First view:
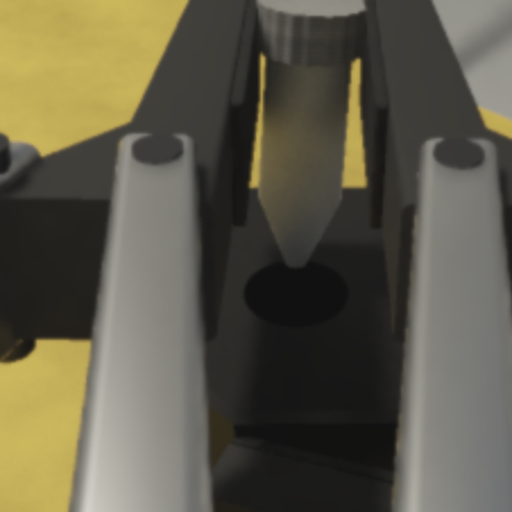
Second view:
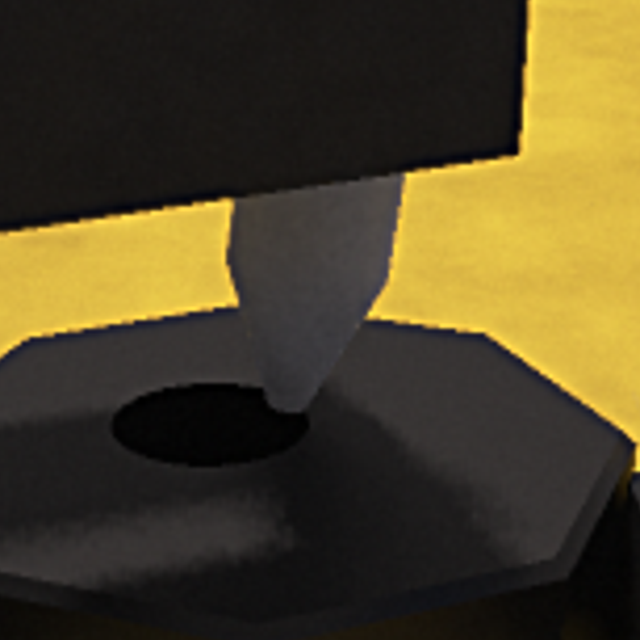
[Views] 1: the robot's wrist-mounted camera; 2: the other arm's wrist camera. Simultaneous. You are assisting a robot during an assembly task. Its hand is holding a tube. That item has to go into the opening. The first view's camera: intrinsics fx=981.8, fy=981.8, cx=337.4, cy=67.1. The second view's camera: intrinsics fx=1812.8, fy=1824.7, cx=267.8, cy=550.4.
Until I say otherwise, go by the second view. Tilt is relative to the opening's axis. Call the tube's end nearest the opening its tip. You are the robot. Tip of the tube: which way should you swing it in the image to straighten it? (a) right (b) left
a

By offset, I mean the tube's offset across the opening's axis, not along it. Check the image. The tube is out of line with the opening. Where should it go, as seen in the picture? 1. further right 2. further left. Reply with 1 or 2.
2

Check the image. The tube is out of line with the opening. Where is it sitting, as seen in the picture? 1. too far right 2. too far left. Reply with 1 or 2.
1

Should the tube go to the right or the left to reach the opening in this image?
The left

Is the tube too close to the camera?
No.

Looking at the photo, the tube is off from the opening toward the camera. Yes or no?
No

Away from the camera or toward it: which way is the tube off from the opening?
away
